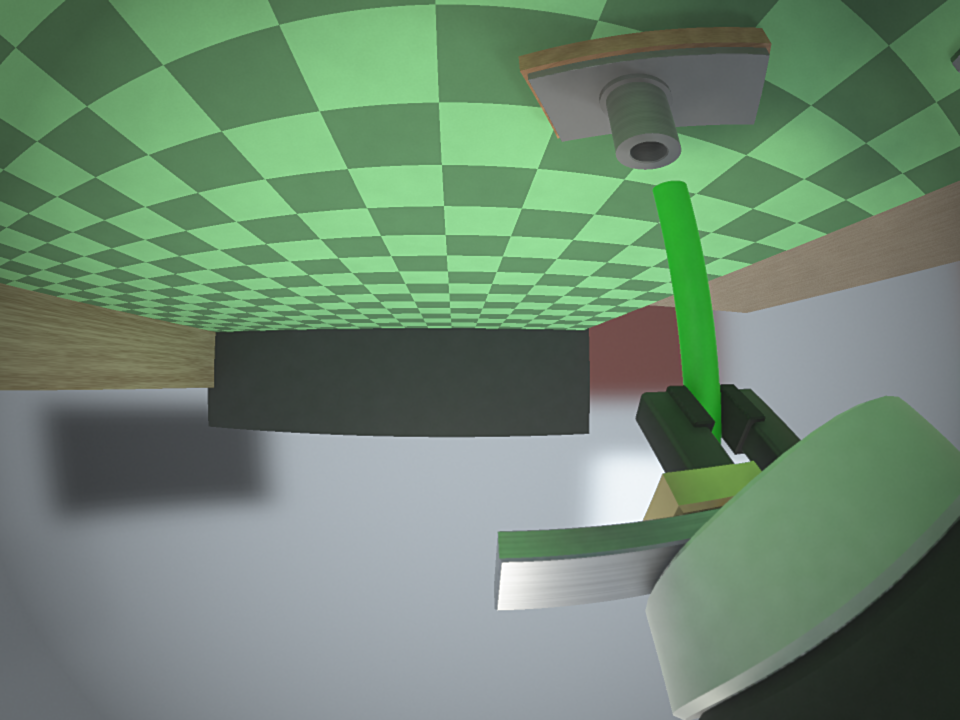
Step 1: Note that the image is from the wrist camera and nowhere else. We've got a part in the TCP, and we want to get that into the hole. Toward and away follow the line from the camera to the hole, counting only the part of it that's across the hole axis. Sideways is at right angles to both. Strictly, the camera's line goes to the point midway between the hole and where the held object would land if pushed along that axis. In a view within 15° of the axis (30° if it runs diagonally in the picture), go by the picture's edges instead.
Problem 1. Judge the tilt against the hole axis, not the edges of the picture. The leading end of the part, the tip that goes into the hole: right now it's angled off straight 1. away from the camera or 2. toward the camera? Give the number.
2
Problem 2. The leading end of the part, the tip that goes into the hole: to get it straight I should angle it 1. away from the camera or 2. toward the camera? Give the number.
1
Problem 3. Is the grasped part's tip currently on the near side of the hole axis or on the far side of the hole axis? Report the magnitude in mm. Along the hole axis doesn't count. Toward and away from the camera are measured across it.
3.0 mm to the far side
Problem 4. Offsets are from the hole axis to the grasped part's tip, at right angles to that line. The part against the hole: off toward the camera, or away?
away
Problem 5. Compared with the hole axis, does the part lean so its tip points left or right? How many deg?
4° left
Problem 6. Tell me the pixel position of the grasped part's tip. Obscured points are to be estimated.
[669, 187]
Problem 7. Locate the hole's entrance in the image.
[648, 152]
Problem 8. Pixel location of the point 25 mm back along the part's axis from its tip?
[687, 266]
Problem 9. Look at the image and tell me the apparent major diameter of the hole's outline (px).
37
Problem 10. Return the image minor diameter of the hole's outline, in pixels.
20
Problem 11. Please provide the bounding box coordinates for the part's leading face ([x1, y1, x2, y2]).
[652, 180, 686, 194]
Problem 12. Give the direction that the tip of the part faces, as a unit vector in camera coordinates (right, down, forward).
[-0.11, -0.99, -0.01]
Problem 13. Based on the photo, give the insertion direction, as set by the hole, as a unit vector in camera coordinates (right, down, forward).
[0.00, -1.00, 0.04]
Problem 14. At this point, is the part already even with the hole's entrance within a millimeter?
No
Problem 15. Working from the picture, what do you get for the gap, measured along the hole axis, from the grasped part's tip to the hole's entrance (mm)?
11.9
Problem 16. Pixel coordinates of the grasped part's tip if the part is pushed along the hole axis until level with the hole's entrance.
[663, 156]
